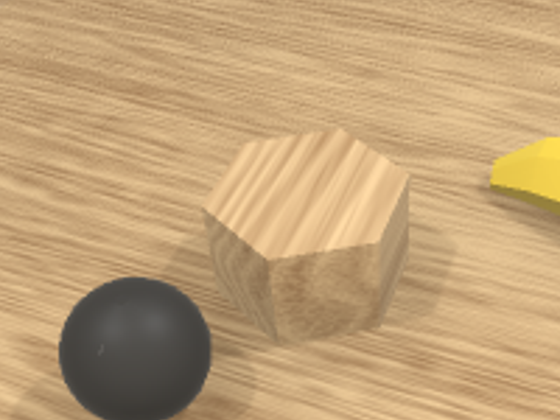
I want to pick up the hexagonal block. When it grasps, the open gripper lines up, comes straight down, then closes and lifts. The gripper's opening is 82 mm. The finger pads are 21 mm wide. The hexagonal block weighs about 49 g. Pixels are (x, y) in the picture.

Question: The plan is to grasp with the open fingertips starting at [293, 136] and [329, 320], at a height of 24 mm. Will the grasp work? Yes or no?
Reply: Yes
